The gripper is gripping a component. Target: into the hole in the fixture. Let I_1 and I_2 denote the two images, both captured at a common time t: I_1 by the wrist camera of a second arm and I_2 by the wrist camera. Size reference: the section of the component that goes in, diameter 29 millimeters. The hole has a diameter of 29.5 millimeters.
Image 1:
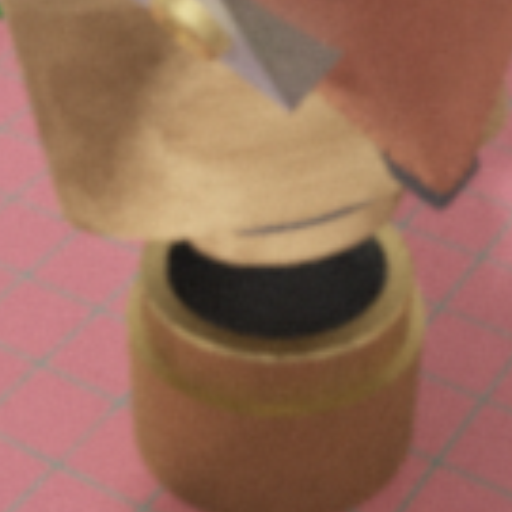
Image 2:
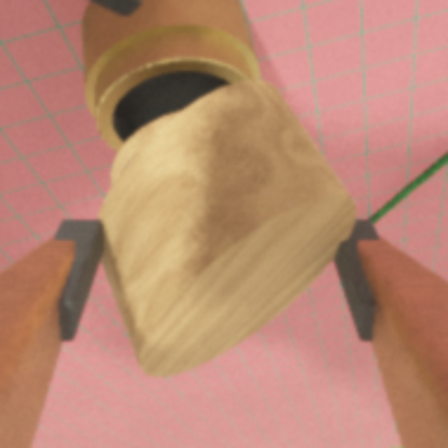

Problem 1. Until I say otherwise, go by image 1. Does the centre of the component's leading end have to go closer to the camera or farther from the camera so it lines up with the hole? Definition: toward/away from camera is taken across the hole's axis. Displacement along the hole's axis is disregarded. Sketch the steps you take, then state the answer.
Image 1: leading end at [293, 206], hole at [276, 263]
Image 2: leading end at [174, 156], hole at [178, 116]
Let g be the gap along the axis, d the offset away from image 1's camera, and s the offset to the right in image 1
s ≈ 2.0 mm
In image 1 it looks 7.2 mm out along the axis: 0.77 g + 0.64 d = 7.2
In image 2 it looks -2.4 mm across the axis (right is positive): 0.63 d - 0.78 s = -2.4
Solving: g = 10.5 mm, d = -1.3 mm
Answer: farther
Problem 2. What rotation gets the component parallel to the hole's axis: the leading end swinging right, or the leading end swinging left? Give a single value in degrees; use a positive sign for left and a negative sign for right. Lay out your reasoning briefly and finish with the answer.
Leading end at [293, 206]
10 mm back along its center line: [279, 134]
If it were straight, that would be at [296, 140]
The difference has a component of 16.3 px left
At about 8.21 px/mm, that's 16.3 / 8.21 = 2.0 mm
Its rear end leans asin(2.0 / 10) = 12° that way, so its leading end points right
Answer: 12
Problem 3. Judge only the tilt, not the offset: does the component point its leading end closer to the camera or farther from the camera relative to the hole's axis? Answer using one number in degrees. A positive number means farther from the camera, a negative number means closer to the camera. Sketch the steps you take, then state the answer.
If it were straight, the component would be seen about 53° from end-on
It's seen about 62° from end-on
Its rear end leans 62 - 53 = 9° farther from the camera, so its leading end points closer to the camera
Answer: -9
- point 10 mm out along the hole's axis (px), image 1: [278, 202]
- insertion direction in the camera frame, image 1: [-0.01, 0.75, 0.66]
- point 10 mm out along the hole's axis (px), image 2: [184, 152]
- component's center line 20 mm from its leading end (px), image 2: [211, 231]
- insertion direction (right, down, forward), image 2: [-0.16, -0.77, 0.61]
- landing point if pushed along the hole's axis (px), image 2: [168, 118]
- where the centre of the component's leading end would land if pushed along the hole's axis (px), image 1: [291, 270]
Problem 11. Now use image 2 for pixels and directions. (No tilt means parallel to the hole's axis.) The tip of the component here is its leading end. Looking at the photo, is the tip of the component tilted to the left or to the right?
To the left.
